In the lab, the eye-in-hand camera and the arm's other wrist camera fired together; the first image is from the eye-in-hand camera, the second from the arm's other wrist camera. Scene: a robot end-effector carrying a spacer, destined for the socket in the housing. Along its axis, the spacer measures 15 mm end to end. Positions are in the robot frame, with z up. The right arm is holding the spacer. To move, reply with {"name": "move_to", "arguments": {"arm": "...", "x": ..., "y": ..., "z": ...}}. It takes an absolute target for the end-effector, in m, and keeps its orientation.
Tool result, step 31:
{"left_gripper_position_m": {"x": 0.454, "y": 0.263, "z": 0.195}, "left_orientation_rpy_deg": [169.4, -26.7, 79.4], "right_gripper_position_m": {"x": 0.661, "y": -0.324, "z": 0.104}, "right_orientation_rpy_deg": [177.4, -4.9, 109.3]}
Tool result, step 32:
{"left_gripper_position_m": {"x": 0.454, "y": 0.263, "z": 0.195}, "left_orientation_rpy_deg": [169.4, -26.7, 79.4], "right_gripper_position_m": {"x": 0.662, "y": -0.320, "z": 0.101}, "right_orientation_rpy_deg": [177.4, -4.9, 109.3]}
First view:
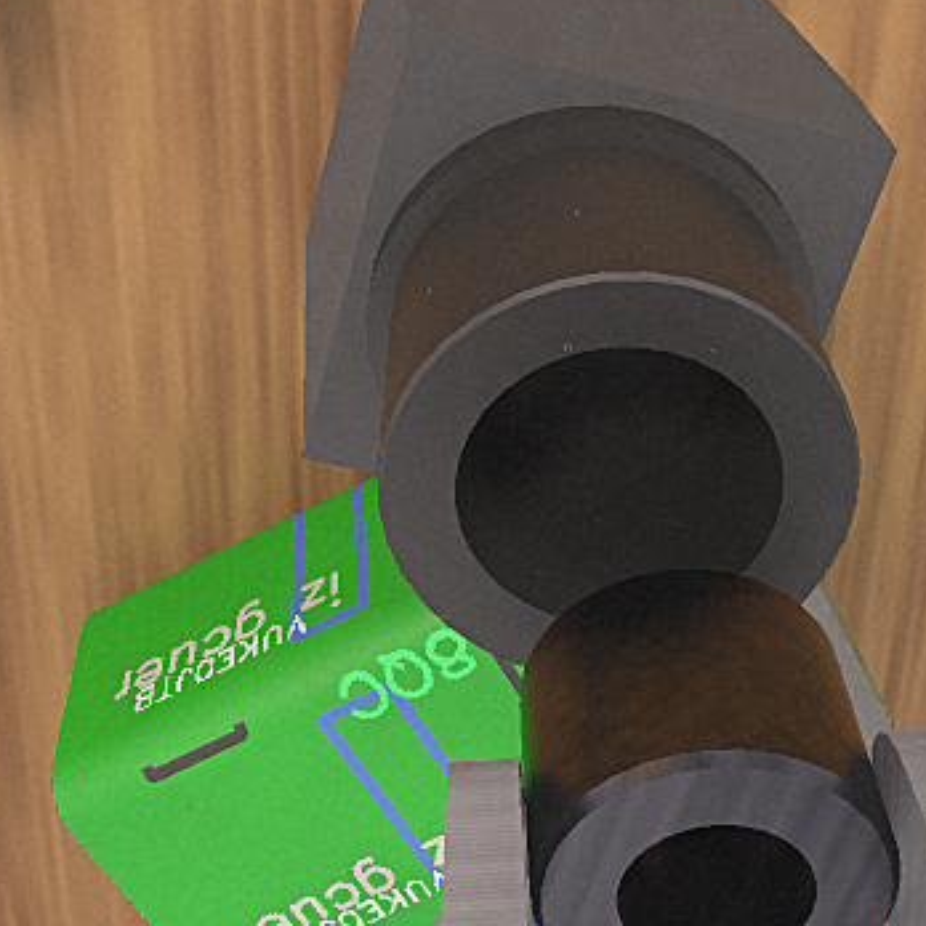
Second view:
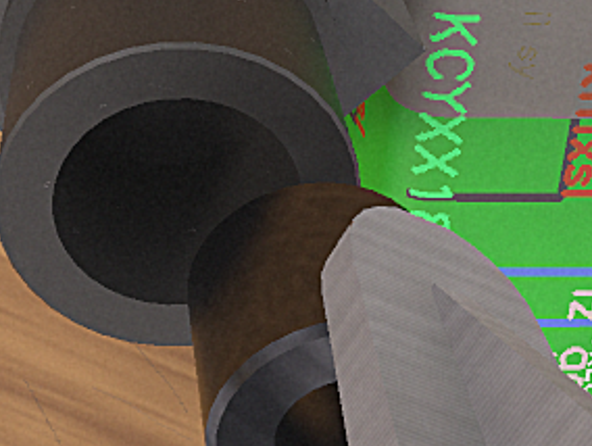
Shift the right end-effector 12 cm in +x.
{"name": "move_to", "arguments": {"arm": "right", "x": 0.782, "y": -0.320, "z": 0.101}}
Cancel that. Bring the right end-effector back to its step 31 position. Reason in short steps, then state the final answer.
Now at {"x": 0.662, "y": -0.320, "z": 0.101}
Move by {"x": -0.001, "y": -0.004, "z": 0.003}
x: 0.662 - 0.001 = 0.661
y: -0.320 - 0.004 = -0.324
z: 0.101 + 0.003 = 0.104
Answer: {"name": "move_to", "arguments": {"arm": "right", "x": 0.661, "y": -0.324, "z": 0.104}}
